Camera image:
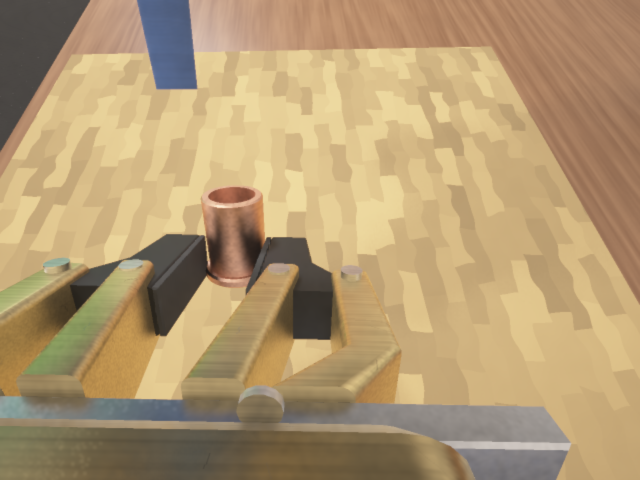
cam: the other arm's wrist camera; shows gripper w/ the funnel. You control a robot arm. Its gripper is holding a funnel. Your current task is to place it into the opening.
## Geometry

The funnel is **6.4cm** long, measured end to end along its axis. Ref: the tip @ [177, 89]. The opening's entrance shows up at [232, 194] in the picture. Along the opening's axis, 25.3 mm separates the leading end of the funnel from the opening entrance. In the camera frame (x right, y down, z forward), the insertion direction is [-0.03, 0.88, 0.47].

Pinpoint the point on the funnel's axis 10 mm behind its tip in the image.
[169, 39]

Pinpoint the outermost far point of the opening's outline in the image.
[230, 187]

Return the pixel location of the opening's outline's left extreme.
[208, 196]

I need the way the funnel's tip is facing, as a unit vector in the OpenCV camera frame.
[0.00, 0.91, 0.41]

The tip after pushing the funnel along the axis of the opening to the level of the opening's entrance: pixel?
[193, 193]

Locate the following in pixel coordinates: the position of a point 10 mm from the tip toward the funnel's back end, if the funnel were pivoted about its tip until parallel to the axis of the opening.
[169, 39]

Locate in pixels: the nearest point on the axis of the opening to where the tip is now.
[222, 91]

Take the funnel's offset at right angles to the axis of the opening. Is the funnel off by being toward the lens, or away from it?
Away from the lens, 4 mm.

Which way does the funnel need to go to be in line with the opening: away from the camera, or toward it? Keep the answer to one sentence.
It needs to go toward the camera.

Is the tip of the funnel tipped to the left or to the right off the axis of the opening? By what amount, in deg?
0 degrees

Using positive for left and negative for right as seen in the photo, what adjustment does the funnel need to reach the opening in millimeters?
-10 mm

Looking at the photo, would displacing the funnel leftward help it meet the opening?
No

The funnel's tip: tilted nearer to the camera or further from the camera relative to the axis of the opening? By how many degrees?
4 degrees nearer

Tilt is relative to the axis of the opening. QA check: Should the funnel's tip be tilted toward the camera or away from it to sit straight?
The tip should be tilted 4° away from the camera.
